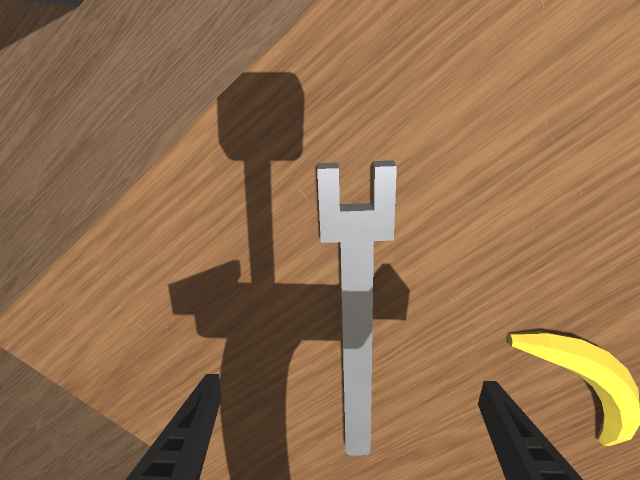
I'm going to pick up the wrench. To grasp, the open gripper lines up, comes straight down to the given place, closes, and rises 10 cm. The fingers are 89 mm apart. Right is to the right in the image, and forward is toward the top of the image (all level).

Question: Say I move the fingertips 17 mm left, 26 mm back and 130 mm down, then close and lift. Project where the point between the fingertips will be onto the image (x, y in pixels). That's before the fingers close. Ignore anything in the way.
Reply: (313, 265)

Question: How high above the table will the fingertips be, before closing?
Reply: 6 mm

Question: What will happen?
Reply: It swings in the fingers, since they grip too far from its center of mass.

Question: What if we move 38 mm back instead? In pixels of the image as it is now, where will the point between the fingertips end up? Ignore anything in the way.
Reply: (346, 463)

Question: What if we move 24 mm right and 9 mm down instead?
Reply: (415, 371)

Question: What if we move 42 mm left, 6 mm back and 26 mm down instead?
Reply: (242, 348)

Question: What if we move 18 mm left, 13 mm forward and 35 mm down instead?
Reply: (303, 297)
